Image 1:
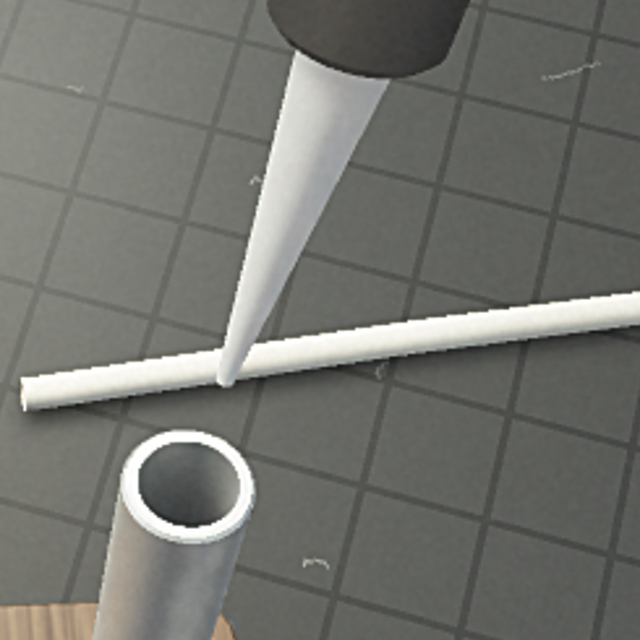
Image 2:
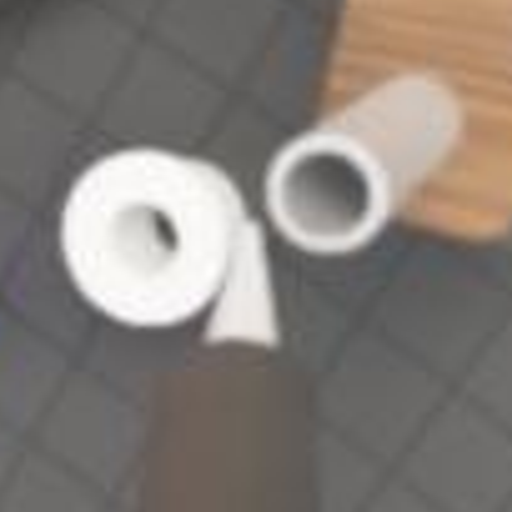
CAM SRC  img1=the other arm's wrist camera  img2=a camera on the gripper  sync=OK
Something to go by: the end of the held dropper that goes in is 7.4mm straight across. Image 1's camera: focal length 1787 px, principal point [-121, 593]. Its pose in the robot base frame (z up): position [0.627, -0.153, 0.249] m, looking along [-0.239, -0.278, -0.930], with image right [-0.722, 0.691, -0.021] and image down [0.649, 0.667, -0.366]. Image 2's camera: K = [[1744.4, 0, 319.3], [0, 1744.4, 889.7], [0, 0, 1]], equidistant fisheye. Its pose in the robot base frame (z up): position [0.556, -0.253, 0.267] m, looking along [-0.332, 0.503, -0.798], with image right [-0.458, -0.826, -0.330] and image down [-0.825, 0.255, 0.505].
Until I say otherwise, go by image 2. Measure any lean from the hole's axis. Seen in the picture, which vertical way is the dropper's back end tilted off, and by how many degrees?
Down, 13.3°
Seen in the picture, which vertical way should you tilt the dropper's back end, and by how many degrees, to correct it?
Up, 13.3°
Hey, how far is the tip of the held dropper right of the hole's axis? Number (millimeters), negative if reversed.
-2.6
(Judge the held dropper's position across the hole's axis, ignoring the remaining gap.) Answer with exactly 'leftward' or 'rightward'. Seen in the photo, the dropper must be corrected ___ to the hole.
rightward
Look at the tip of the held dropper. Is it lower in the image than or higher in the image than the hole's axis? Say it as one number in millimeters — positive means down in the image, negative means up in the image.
-0.5
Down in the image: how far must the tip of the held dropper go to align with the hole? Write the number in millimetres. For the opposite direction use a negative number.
0.5
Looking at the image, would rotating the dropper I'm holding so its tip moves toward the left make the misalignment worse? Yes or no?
Yes
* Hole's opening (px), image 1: [188, 483]
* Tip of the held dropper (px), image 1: [224, 380]
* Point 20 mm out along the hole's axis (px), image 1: [218, 359]
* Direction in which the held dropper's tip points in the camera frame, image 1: [-0.15, 0.68, 0.72]
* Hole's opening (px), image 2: [326, 194]
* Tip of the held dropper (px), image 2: [250, 229]
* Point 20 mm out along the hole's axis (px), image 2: [279, 234]
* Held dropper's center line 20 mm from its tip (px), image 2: [242, 330]
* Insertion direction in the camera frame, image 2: [0.22, -0.54, 0.81]
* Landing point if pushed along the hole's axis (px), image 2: [301, 188]
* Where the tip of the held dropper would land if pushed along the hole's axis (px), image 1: [192, 507]
